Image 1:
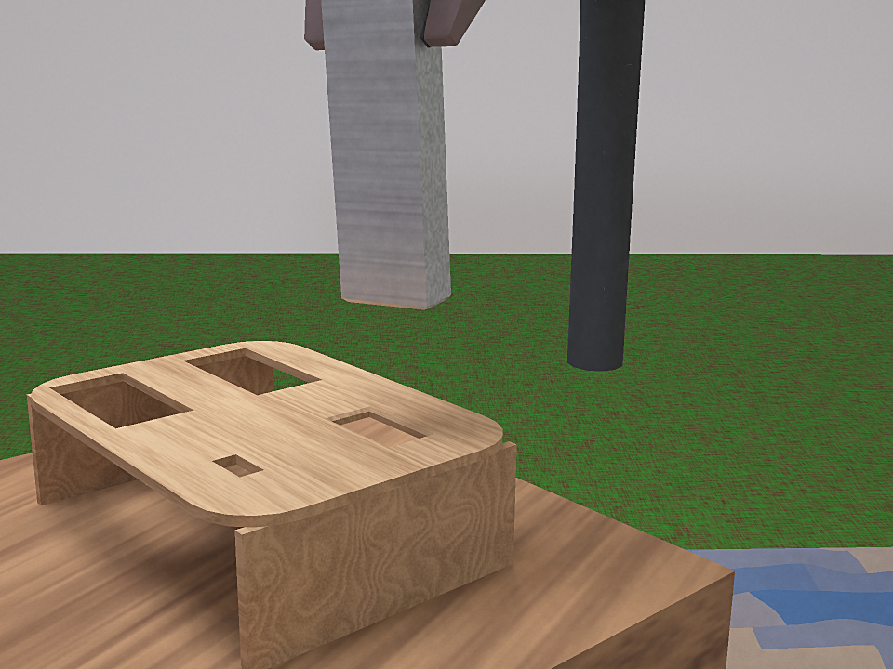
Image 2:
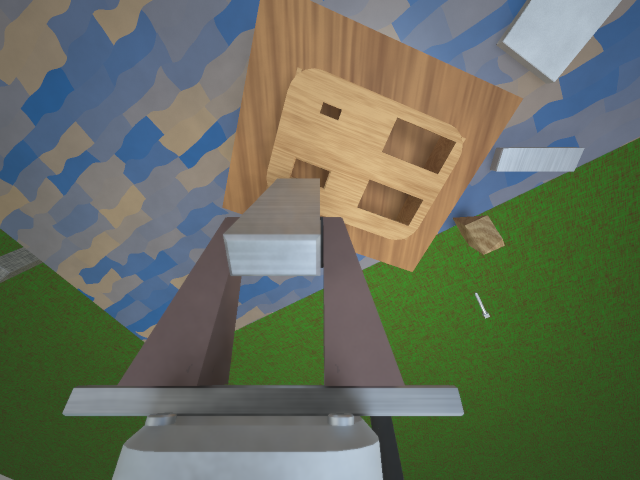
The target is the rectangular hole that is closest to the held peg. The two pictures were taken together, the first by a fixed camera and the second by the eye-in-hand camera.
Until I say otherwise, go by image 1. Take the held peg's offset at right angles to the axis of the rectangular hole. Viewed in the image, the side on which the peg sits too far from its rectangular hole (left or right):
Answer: Right
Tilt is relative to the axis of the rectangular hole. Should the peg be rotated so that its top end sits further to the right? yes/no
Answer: yes
